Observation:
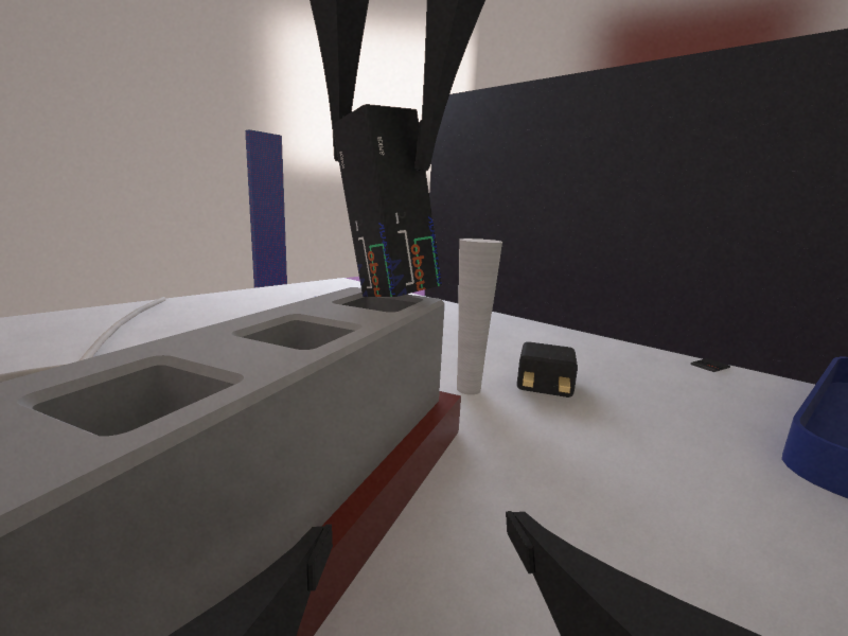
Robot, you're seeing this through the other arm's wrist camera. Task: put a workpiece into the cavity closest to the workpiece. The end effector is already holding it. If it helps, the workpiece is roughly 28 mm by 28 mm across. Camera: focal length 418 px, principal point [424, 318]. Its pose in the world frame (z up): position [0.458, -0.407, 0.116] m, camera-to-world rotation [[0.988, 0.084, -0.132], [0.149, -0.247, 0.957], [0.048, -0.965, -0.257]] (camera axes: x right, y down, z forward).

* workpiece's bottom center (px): [401, 290]
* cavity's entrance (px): [379, 300]
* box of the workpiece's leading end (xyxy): [361, 285, 443, 297]
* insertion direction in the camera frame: [-0.05, 0.97, 0.26]
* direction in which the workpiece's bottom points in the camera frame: [0.15, 0.97, 0.18]
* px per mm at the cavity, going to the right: 2.2
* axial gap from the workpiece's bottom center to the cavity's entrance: 4 mm
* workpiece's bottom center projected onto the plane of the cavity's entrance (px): [401, 299]
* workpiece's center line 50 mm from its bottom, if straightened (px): [405, 178]
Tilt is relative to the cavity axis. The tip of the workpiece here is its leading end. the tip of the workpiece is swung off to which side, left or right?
right
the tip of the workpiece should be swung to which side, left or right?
left
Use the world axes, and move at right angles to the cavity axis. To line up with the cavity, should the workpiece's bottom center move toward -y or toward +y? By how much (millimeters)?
-y, 7 mm
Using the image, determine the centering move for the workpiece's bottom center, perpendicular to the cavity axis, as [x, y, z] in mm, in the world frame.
[-9.0, -7.3, 0.0]
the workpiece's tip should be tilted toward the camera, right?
no
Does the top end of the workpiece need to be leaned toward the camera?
Yes
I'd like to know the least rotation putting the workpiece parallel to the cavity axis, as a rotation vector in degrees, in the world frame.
[3, 12, 0]
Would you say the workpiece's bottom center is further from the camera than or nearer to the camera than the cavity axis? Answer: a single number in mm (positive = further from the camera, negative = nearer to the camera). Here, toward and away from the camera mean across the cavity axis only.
5
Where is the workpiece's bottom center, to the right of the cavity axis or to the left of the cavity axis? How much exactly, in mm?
right, 10 mm
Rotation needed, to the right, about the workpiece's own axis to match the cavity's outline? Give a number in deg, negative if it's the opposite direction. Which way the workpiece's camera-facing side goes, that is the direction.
26
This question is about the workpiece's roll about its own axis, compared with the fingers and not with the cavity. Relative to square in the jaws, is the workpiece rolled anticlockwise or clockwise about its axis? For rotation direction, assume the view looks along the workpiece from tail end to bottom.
clockwise
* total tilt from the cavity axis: 12°
